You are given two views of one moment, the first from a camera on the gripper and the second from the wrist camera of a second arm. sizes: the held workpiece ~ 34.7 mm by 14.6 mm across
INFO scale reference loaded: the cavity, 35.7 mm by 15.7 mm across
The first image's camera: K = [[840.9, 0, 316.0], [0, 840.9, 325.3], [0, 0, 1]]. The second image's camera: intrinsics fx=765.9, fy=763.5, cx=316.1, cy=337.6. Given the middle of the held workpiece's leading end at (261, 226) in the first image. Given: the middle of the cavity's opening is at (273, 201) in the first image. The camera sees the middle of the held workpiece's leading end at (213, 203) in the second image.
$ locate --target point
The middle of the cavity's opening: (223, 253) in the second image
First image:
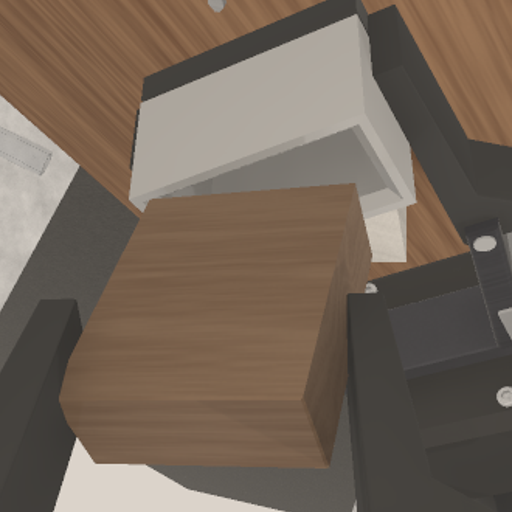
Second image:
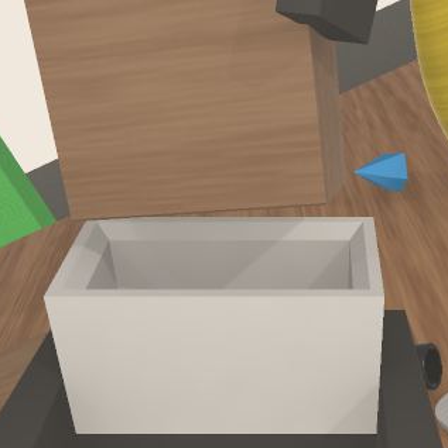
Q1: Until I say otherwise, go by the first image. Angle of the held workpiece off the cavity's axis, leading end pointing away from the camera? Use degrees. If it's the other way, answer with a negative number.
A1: 10
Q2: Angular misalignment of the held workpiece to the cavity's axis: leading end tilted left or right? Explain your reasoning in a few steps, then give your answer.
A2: Leading end at (261, 226)
30 mm back along its center line: (214, 362)
If it were straight, that would be at (259, 387)
The difference has a component of 44.9 px left
At about 7.04 px/mm, that's 44.9 / 7.04 = 6.4 mm
Its rear end leans asin(6.4 / 30) = 12° that way, so its leading end points right
Answer: right
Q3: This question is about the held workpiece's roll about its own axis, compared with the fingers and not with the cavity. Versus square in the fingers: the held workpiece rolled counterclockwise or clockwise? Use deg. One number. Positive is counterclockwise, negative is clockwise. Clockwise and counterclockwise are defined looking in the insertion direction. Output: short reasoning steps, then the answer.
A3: Across its leading end, its midline runs from (166, 232) to (364, 219)
Square in the fingers, that would run from (160, 214) to (366, 238)
So it's rolled about 13° counterclockwise
Answer: 13
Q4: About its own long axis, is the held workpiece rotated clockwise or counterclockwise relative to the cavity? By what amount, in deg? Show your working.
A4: Across its leading end, its midline runs from (166, 232) to (364, 219)
Matched to the cavity, that would run from (174, 247) to (358, 202)
So it's rolled about 11° clockwise
Answer: clockwise, 11 degrees
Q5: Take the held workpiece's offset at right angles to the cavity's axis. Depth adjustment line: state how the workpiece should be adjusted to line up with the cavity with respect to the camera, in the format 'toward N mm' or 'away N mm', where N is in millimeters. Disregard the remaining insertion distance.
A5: away 1.4 mm
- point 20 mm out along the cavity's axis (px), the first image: (273, 298)
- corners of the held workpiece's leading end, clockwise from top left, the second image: (72, 222), (121, 201), (347, 185), (326, 205)
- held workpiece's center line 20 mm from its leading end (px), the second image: (189, 47)
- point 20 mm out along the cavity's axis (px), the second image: (211, 110)
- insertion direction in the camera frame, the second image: [0.00, 0.82, 0.57]
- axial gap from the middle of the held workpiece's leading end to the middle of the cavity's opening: 6.6 mm
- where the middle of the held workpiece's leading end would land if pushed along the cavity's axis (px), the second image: (216, 245)
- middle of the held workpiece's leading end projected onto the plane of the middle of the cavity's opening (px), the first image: (262, 195)
